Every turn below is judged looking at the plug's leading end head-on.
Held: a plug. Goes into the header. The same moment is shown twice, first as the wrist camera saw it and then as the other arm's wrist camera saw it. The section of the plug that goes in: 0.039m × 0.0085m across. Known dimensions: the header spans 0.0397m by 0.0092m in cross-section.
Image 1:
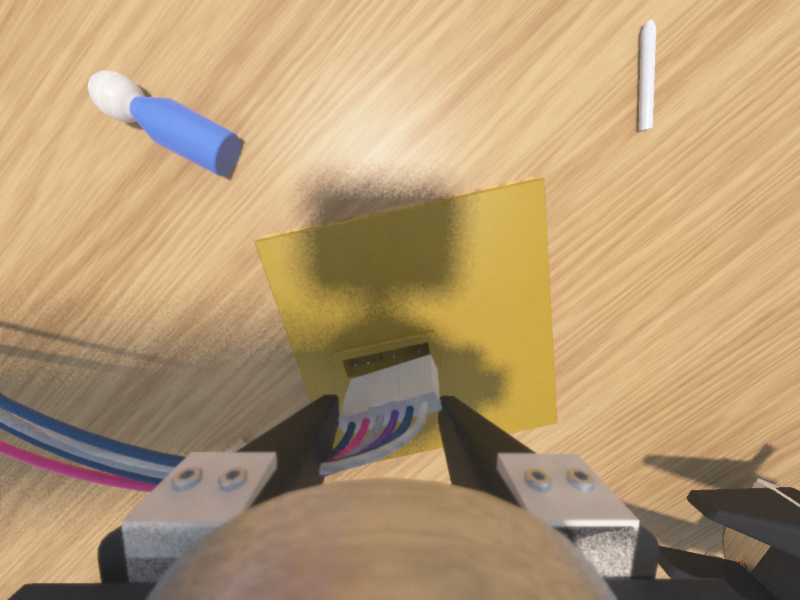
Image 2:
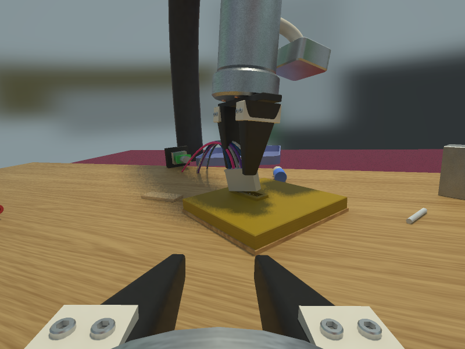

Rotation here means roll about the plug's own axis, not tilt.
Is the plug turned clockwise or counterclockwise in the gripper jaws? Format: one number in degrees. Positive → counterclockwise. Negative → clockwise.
-24.5
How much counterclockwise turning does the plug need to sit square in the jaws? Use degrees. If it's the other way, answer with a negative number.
24.5
